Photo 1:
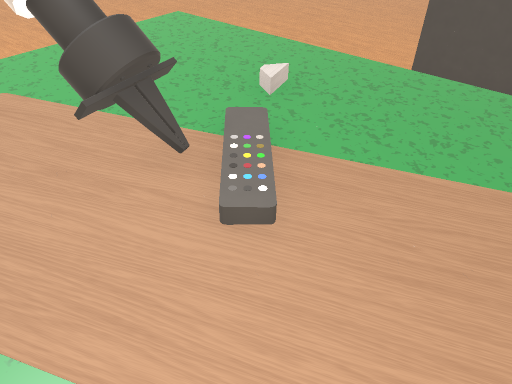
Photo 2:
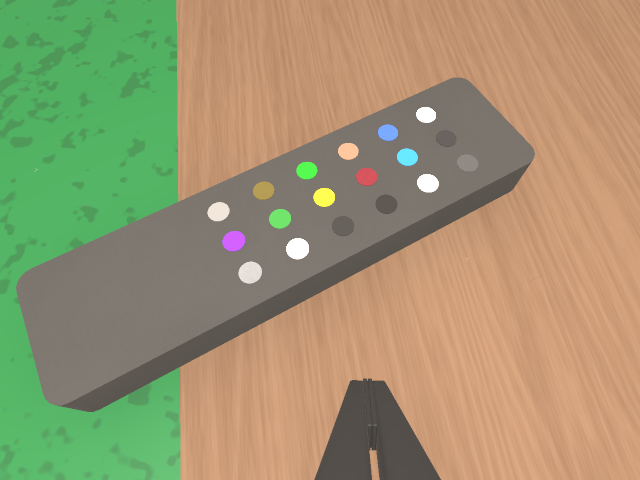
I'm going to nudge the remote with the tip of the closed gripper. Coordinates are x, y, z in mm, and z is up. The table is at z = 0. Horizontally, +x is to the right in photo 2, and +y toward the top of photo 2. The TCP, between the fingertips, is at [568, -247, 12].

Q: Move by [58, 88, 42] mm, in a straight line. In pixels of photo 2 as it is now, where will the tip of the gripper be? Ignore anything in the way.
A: [572, 34]

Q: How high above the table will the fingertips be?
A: 54 mm

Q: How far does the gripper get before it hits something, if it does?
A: All the way
